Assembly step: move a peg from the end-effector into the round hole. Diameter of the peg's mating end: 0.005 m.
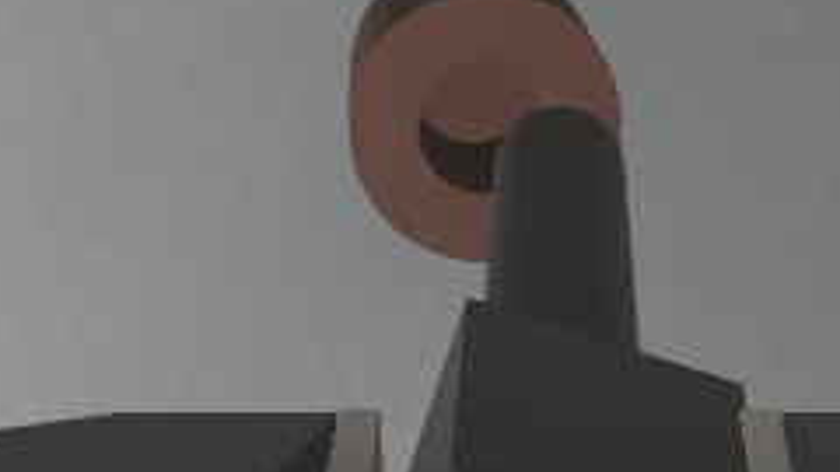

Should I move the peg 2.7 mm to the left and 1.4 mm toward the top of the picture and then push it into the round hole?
Not yet. Tilt the peg's tail end 4 degrees to the right and 6 degrees toward the top of the picture, pivoting on its leading end. Then make that move, and guide it straight in.
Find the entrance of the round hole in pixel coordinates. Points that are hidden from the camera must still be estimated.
(486, 126)
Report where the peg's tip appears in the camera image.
(559, 169)
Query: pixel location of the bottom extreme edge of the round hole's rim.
(486, 194)
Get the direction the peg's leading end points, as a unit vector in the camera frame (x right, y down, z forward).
[0.00, -0.13, 0.99]
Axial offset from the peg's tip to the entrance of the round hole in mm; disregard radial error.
Hard to tell from nearly end-on: probably 0 to 7 mm. A side view would settle it.
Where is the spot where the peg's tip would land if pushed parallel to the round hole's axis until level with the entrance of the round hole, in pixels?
(556, 161)
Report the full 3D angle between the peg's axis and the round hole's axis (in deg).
8 degrees
